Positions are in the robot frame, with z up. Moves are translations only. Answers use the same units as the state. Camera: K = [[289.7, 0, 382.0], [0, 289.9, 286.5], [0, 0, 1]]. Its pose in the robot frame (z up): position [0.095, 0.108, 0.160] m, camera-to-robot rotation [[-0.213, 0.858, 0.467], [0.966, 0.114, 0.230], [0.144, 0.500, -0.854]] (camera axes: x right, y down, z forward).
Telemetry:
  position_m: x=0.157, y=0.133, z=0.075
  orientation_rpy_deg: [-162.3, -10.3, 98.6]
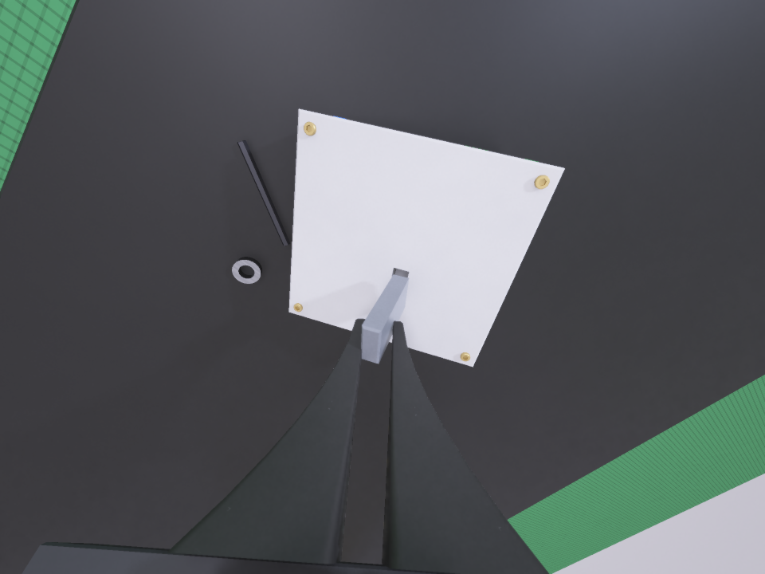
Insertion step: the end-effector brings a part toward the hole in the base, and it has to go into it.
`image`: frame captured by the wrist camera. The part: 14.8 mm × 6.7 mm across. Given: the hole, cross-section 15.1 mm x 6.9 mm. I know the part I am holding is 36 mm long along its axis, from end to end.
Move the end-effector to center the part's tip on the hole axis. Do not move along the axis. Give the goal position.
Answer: x=0.157, y=0.131, z=0.074
